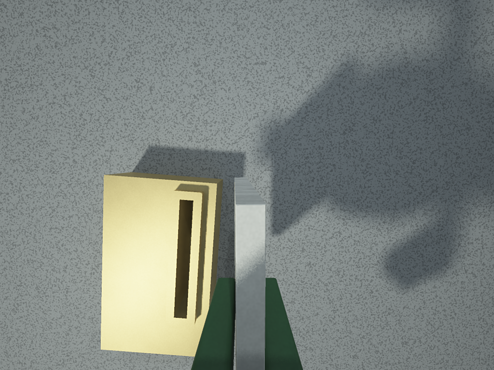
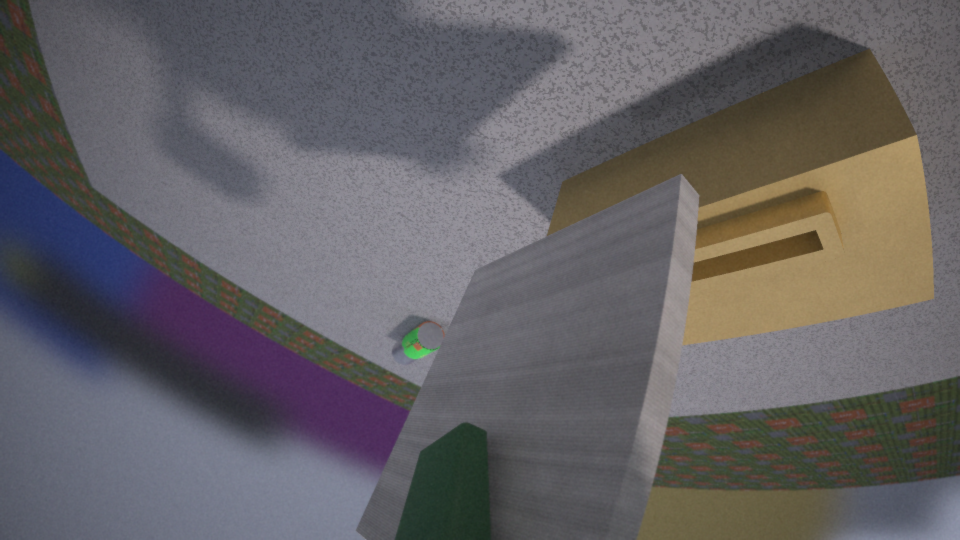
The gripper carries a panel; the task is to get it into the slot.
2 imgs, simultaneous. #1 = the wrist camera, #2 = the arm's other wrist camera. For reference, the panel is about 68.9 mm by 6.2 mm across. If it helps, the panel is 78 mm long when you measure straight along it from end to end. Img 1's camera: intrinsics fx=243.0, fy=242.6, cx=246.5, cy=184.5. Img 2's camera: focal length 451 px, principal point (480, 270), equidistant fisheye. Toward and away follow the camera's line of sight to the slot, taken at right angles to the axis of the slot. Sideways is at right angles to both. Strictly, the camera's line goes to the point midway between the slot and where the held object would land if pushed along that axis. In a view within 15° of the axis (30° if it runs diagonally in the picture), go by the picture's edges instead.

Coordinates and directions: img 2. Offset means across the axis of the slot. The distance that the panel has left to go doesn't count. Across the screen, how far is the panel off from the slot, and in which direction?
33 mm to the left

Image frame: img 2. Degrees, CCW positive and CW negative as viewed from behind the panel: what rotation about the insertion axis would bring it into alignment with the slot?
-4°

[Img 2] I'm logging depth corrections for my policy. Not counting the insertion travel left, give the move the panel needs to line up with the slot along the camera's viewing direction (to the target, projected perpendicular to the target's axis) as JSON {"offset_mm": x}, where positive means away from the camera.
{"offset_mm": 15}

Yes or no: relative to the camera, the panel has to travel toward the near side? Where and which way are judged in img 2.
No

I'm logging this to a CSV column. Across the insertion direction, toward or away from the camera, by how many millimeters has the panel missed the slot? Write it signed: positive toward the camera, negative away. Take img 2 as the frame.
15

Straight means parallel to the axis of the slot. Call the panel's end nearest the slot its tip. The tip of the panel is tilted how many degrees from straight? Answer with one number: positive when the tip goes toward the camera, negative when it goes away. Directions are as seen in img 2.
-3°

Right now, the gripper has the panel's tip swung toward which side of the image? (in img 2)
Right

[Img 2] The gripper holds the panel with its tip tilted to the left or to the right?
The tip is tilted to the right.
